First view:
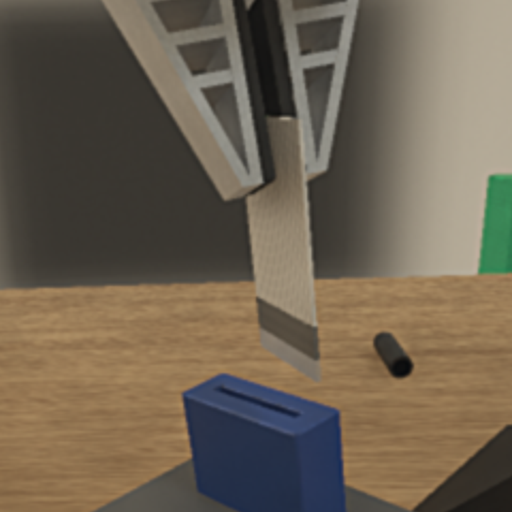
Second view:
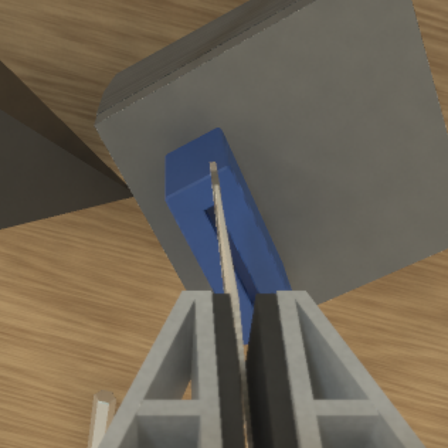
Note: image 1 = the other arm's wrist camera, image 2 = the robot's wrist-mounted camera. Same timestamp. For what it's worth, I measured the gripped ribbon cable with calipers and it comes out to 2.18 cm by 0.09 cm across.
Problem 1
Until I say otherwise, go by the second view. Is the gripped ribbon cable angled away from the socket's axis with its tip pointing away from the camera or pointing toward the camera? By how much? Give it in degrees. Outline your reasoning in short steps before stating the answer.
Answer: If it were straight, the gripped ribbon cable would be seen about 23° from end-on
It's seen about 23° from end-on
Its rear end leans 23 - 23 = 0°
Answer: 0°

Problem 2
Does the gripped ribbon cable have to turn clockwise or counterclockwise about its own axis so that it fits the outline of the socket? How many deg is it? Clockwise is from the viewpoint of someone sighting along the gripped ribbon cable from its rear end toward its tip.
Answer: 19° counterclockwise

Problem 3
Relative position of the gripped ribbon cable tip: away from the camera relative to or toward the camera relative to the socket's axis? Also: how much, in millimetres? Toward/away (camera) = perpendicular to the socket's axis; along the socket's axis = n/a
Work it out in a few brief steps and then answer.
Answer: The second view: tip at (220, 231), socket at (237, 263)
The first view: tip at (289, 362), socket at (256, 400)
Let g be the gap along the axis, d the offset away from the second view's camera, and s the offset to the right in the second view
s ≈ -1.8 mm
In the second view it looks -5.4 mm out along the axis: 0.43 g + 0.9 d + 0.02 s = -5.4
In the first view it looks 6.1 mm out along the axis: 0.9 g + 0.38 d - 0.2 s = 6.1
Solving: g = 11.1 mm, d = -11.3 mm
Answer: 11.3 mm toward

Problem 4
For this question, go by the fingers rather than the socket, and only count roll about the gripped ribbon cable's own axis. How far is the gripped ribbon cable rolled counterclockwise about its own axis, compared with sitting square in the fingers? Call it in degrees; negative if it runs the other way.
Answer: 9
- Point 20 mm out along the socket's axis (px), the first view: (244, 304)
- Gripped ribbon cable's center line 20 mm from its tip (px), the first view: (279, 254)
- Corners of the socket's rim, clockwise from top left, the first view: (213, 389), (221, 385), (302, 412), (294, 416)
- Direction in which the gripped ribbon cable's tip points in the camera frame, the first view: [0.15, 0.88, 0.46]
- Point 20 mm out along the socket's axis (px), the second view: (248, 318)
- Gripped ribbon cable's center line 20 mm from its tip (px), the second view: (229, 291)
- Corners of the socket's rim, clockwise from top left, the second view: (204, 211), (215, 205), (267, 311), (257, 316)
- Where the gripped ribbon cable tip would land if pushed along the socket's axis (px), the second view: (215, 206)
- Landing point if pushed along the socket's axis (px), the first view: (294, 416)
